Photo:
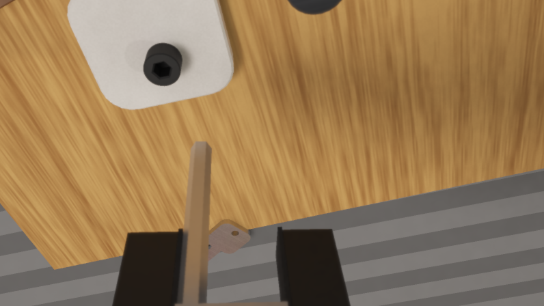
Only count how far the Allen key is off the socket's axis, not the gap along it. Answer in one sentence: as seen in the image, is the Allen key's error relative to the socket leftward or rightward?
Its error is rightward.
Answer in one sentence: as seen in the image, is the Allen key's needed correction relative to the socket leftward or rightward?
Its needed correction is leftward.
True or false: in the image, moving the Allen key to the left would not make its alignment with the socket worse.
True
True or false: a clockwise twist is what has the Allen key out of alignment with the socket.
True
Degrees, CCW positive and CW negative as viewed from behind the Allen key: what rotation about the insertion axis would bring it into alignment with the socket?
13°
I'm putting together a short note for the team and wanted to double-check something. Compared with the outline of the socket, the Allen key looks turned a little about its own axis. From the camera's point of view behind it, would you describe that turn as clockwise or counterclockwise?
Clockwise
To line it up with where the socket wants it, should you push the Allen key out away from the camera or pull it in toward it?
Pull in
